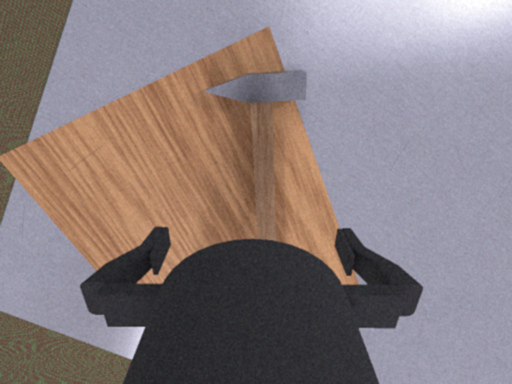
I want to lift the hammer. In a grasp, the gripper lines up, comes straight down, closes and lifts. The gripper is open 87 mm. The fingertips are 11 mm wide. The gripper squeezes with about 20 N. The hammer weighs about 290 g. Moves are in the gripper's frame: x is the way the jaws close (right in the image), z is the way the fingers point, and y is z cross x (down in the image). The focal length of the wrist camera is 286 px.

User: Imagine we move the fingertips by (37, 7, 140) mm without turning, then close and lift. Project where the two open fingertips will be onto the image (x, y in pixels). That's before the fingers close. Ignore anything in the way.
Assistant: (247, 158) and (336, 159)

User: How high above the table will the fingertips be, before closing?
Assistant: 6 mm

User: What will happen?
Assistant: It swings in the fingers, since they grip too far from its center of mass.

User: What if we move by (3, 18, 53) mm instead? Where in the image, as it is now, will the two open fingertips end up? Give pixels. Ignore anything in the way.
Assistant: (197, 213) and (318, 214)

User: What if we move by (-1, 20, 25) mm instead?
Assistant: (182, 238) and (318, 239)

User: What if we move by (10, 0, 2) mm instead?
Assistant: (188, 233) and (352, 235)

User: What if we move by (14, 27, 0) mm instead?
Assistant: (200, 275) and (353, 276)

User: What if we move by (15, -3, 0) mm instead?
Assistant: (197, 230) and (364, 232)

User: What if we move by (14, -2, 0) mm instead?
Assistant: (196, 232) and (363, 233)

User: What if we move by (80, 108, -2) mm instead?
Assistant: (305, 367) and (430, 368)

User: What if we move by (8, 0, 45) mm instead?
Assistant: (199, 196) and (330, 197)
